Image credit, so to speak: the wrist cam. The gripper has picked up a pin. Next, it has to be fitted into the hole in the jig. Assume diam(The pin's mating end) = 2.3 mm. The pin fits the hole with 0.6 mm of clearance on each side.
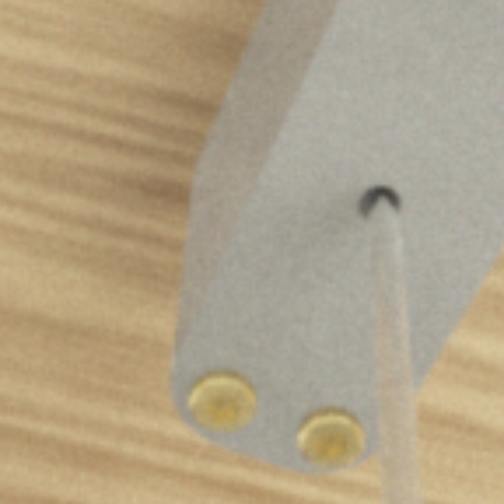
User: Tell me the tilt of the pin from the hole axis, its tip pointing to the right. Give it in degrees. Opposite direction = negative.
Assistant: +2

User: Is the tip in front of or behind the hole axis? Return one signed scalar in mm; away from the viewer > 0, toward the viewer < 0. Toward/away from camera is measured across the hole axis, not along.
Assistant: -1.3

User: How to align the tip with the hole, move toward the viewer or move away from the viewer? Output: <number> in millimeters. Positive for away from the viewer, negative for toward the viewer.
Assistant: +1.3

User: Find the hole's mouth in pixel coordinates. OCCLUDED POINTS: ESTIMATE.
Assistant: (379, 205)

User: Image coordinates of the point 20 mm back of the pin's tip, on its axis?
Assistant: (391, 340)

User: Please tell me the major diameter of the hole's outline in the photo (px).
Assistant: 43 px

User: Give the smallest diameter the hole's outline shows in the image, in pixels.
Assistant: 38 px

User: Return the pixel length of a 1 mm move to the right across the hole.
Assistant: 12.4

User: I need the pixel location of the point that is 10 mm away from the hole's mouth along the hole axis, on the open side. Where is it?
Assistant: (388, 267)

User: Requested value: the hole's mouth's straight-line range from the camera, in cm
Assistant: 11.1 cm

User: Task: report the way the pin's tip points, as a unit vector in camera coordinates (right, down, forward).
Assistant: [0.02, -0.60, 0.80]

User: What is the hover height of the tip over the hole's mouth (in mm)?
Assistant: 1.3 mm

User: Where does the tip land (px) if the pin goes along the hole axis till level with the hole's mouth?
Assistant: (381, 190)

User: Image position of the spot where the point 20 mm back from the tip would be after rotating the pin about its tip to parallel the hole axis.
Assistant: (400, 335)

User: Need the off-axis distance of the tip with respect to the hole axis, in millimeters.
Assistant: 1.3 mm
